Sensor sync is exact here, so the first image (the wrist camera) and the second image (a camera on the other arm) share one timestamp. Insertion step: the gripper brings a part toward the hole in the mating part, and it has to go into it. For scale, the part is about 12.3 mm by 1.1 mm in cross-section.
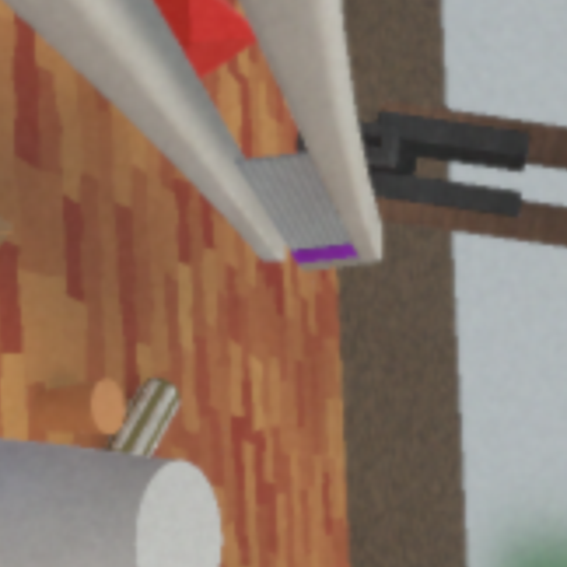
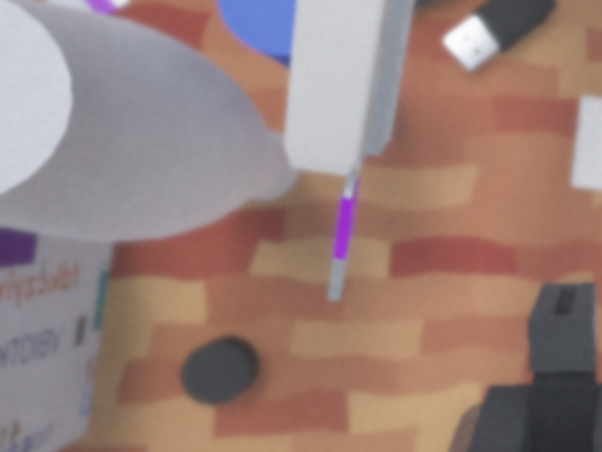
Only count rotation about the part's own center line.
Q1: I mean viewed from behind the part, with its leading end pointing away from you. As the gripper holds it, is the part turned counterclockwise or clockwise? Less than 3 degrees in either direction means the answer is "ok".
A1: counterclockwise
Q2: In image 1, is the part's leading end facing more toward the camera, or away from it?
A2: away
